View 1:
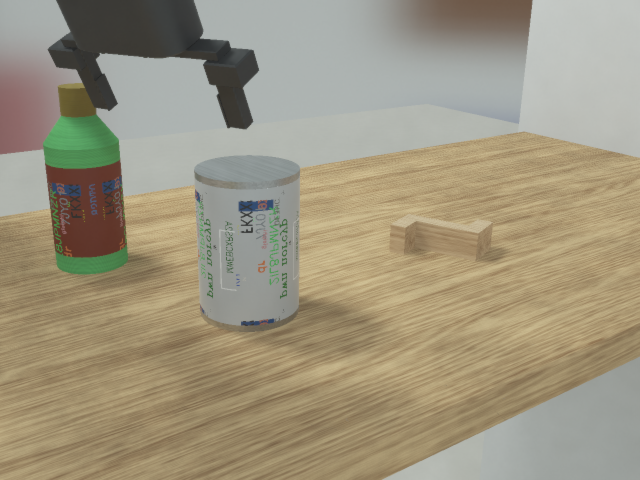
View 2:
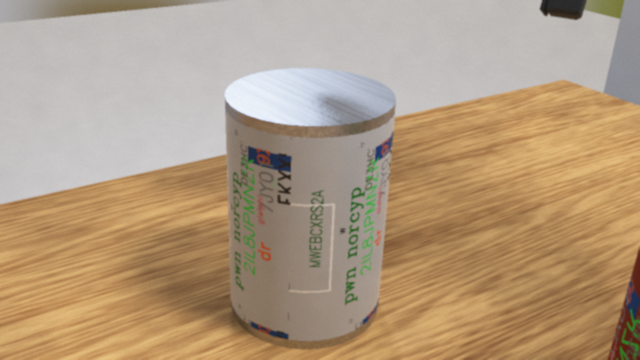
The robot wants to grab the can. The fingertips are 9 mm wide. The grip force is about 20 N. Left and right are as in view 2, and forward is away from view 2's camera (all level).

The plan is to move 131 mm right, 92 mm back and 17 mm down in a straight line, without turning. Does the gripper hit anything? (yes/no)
no
